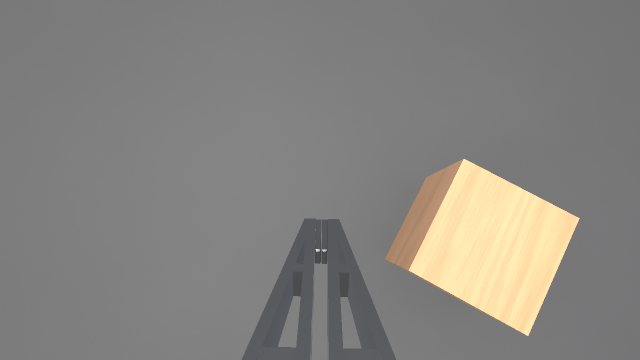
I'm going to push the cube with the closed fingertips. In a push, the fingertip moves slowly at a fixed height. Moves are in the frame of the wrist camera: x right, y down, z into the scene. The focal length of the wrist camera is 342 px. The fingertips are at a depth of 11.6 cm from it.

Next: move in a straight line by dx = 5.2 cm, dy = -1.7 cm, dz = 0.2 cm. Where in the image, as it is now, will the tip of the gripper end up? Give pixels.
(473, 174)

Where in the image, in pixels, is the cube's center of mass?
(467, 241)

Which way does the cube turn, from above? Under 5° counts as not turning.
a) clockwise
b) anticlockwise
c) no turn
a

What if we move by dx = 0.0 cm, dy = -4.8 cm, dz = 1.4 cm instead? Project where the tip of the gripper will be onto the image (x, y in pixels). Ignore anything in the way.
(321, 95)
